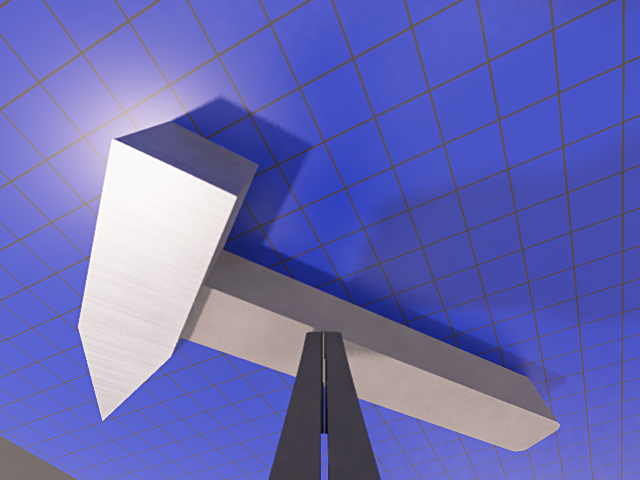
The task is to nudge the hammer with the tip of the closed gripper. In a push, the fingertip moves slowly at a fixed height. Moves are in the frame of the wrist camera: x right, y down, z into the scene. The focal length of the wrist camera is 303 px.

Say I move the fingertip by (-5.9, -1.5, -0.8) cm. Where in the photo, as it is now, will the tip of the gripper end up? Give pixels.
(143, 297)

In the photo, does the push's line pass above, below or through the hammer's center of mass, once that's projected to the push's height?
Through it

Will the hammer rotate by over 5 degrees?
No

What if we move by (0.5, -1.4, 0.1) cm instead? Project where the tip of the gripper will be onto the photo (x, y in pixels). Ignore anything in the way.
(338, 293)

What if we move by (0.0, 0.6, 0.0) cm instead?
(323, 351)

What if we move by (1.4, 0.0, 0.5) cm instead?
(361, 330)

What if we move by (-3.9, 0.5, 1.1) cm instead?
(223, 338)
